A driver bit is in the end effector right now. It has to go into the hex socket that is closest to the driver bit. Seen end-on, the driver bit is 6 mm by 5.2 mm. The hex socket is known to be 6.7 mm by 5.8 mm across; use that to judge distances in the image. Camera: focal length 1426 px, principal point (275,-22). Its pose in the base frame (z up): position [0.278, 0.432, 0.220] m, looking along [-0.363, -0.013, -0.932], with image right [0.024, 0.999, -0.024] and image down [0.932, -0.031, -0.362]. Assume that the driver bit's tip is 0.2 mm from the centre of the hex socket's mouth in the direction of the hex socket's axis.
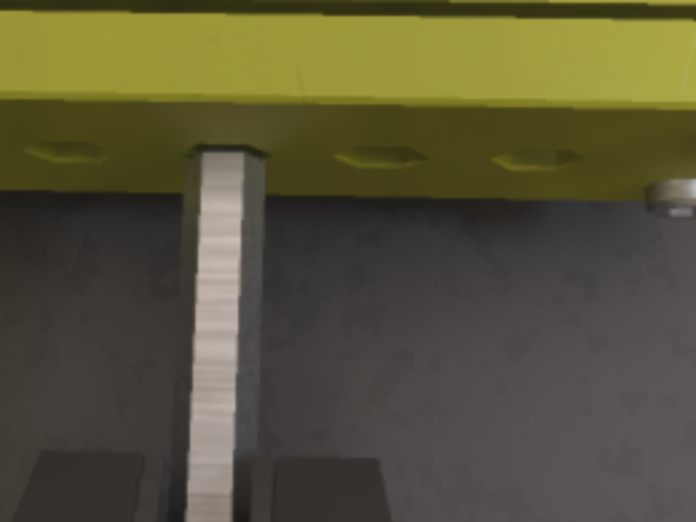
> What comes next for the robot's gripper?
It's lined up and straight, so slide it straight in.

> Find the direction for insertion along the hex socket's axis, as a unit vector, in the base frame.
[-1.00, 0.05, 0.00]

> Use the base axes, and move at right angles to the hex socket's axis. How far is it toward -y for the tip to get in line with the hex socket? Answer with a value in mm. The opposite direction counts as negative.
0.0

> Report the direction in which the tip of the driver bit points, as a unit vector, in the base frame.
[-1.00, 0.05, 0.00]

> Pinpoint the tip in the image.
(225,156)

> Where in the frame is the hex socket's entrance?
(225,154)

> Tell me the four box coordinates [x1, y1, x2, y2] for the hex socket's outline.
[183, 144, 267, 164]

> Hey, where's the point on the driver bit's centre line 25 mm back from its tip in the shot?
(211,511)

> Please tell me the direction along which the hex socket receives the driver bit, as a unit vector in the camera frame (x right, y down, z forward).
[0.02, -0.93, 0.36]

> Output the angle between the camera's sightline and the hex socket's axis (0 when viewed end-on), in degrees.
76°

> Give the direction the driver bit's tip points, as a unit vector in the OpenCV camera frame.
[0.03, -0.93, 0.36]

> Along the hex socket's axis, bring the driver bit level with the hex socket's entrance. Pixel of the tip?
(225,154)
